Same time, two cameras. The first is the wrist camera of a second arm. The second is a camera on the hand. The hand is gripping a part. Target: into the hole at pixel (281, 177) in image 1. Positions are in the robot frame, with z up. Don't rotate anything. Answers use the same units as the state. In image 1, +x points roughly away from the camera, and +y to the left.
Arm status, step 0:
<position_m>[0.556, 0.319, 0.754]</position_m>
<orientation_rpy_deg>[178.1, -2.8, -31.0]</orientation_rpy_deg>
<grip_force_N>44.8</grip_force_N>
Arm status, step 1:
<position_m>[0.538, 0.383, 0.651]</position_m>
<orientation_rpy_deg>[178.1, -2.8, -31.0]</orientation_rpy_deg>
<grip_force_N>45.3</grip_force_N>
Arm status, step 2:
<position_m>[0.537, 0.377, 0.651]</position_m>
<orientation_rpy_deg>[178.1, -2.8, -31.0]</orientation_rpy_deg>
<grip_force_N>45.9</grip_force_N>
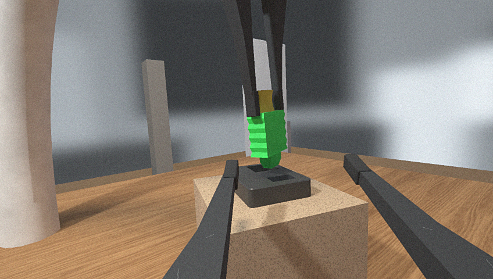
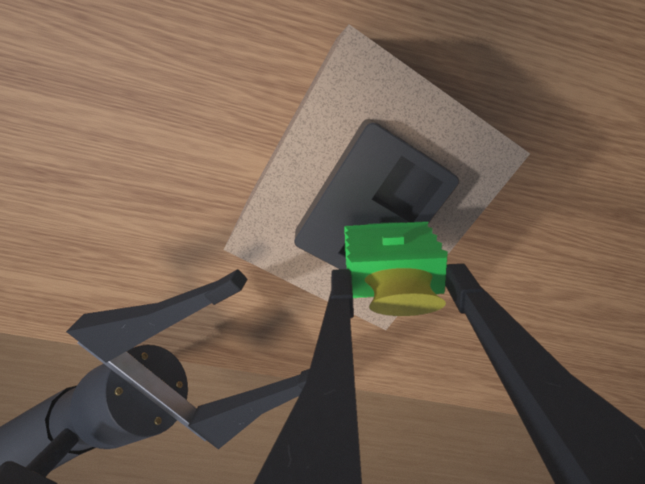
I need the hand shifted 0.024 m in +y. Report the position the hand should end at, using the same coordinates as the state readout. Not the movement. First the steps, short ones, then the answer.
Now at [0.537, 0.377, 0.651]
Move by [0.000, 0.024, 0.000]
x: 0.537 + 0.000 = 0.537
y: 0.377 + 0.024 = 0.401
z: 0.651 + 0.000 = 0.651
So: [0.537, 0.401, 0.651]
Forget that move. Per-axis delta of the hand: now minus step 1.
[-0.001, -0.006, 0.000]
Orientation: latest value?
[178.1, -2.8, -31.0]
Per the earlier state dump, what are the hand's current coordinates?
[0.537, 0.377, 0.651]
